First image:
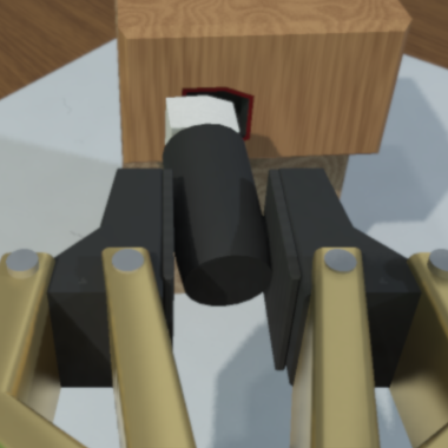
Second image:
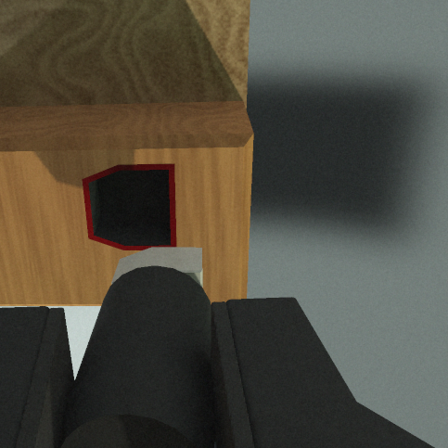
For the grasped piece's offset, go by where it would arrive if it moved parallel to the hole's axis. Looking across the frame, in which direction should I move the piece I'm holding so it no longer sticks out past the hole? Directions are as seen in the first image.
To the right.
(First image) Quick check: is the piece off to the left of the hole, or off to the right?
It's off to the left.
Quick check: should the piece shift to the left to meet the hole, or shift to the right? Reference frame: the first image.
It should shift to the right.
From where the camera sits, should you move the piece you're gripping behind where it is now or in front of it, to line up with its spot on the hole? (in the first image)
Behind
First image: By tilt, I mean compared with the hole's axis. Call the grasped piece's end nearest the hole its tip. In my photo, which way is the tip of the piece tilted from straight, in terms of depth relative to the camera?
Toward the camera
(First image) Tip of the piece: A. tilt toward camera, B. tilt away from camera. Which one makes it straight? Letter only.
B
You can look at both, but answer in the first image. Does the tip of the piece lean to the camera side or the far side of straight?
It leans to the camera side, by 8°.
